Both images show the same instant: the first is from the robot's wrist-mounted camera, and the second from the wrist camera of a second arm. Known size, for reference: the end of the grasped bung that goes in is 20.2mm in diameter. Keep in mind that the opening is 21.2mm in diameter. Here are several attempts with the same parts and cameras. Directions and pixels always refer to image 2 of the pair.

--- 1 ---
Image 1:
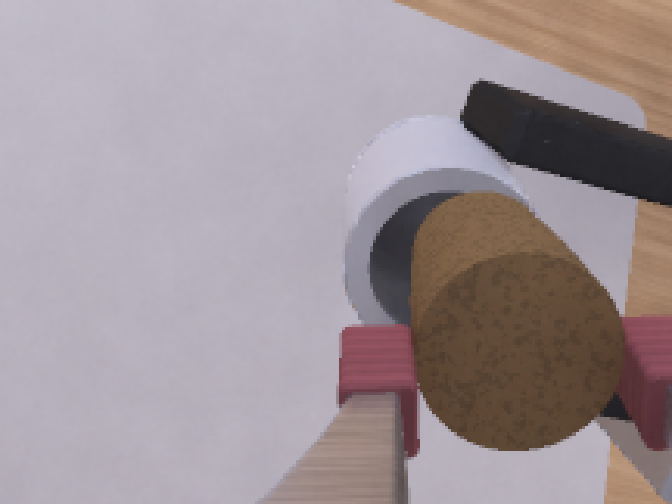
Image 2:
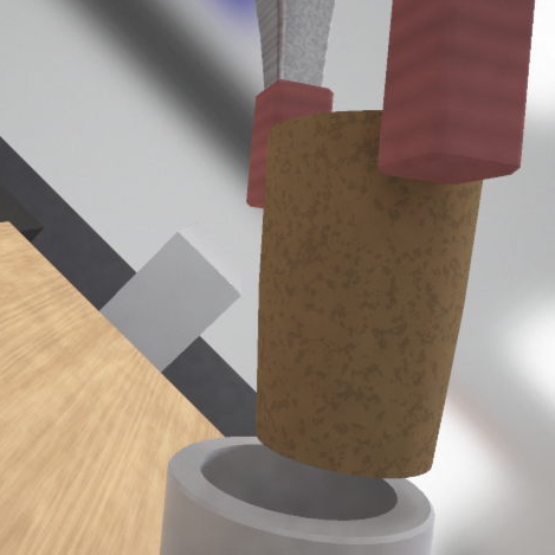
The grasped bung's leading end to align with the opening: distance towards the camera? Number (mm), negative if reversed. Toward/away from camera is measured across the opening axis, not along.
-2
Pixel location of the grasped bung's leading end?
(340,444)
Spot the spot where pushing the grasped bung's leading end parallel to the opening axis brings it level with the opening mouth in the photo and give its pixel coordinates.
(335,489)

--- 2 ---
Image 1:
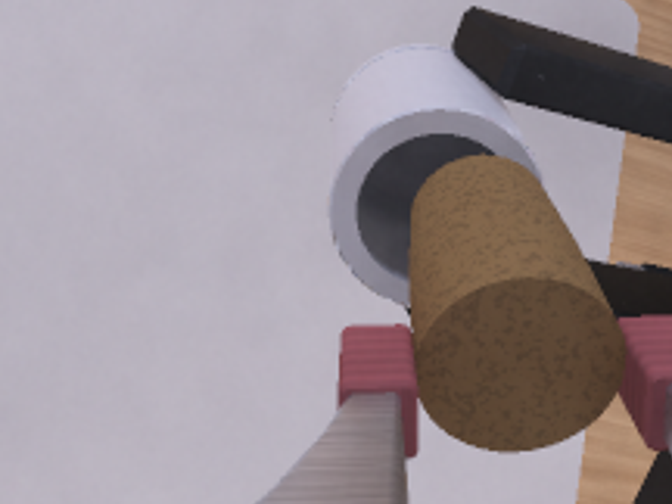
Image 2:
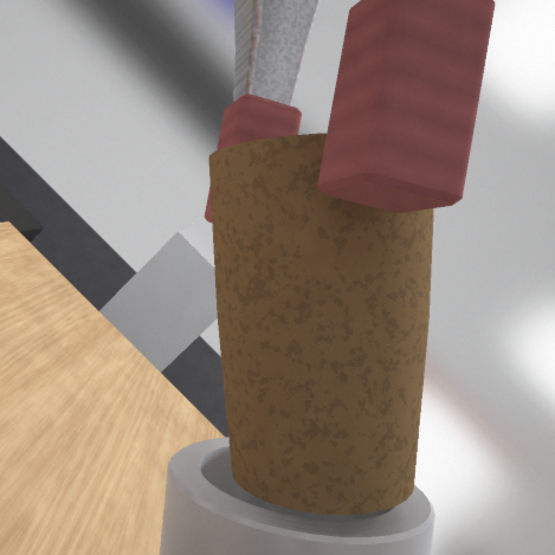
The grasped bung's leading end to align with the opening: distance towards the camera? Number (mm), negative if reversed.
-4
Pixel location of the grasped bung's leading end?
(319,473)
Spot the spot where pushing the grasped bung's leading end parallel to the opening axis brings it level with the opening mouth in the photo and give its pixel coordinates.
(317,495)

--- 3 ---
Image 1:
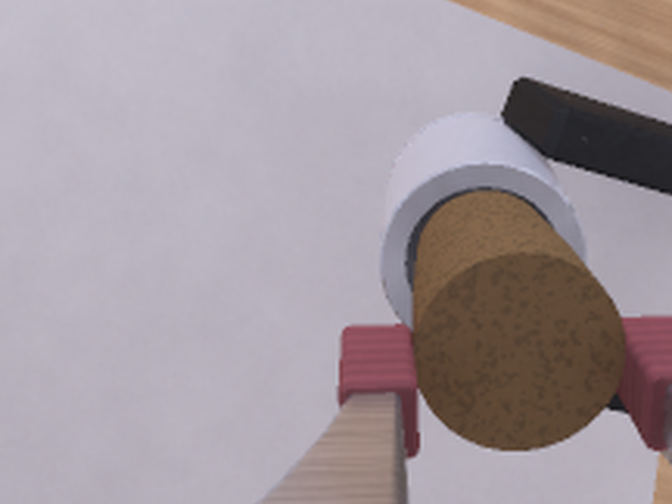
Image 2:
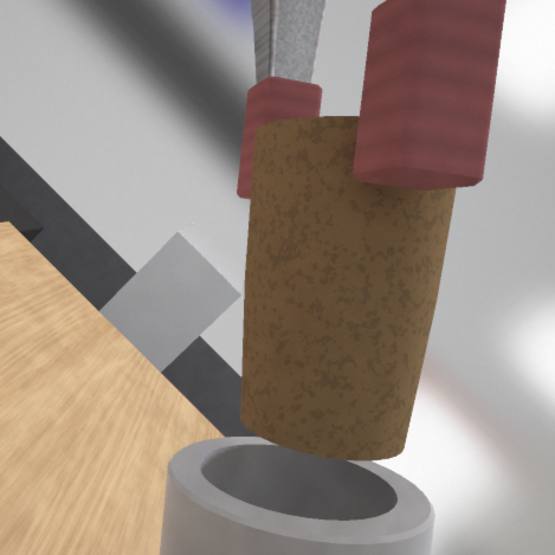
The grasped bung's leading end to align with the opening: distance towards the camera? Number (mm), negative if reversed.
+1
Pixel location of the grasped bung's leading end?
(319,428)
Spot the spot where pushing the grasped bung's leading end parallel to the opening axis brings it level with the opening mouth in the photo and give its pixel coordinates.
(315,475)

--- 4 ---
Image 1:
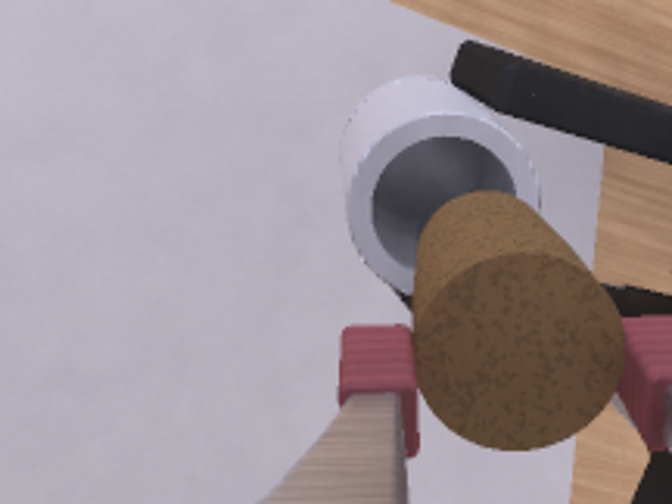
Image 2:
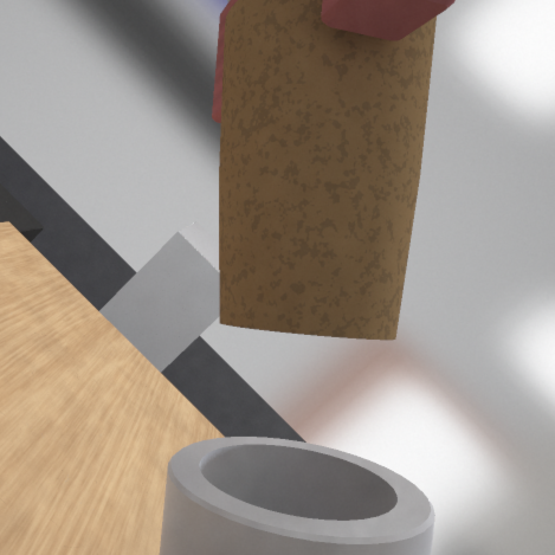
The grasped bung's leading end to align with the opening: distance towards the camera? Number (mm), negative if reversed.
-4
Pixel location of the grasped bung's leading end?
(304,330)
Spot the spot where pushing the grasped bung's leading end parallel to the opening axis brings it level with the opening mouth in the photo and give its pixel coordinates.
(289,487)
